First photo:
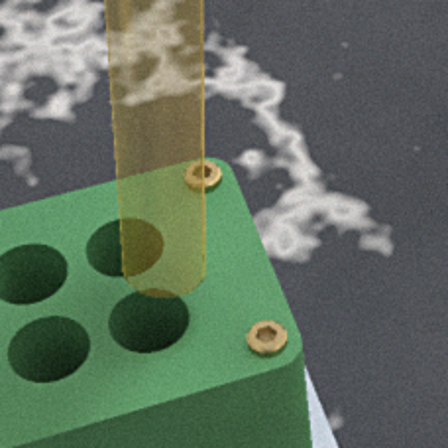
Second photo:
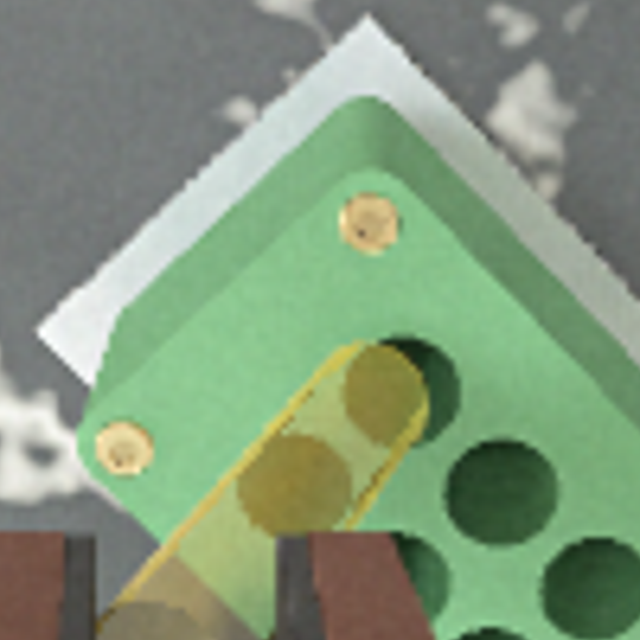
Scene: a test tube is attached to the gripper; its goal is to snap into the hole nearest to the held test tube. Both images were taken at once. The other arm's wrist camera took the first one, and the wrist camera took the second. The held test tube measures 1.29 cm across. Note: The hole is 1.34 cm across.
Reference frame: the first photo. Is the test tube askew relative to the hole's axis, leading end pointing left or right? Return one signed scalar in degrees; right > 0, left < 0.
-10

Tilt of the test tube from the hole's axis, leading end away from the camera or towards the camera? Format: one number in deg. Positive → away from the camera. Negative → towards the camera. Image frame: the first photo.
-12

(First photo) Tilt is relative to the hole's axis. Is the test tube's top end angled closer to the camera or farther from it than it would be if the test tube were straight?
It's angled farther from the camera.
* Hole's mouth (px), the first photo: (149, 320)
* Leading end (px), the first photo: (164, 275)
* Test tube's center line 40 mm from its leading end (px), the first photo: (155, 32)
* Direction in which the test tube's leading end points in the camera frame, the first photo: [-0.10, 0.70, 0.71]
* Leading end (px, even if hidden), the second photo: (373, 396)
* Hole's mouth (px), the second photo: (402, 393)
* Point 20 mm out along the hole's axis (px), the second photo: (407, 457)
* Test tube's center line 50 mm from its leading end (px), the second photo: (230, 579)
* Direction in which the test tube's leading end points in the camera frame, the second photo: [0.35, -0.32, 0.88]
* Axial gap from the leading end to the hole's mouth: 9 mm
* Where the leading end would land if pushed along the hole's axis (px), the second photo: (372, 370)
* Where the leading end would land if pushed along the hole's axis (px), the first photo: (173, 310)
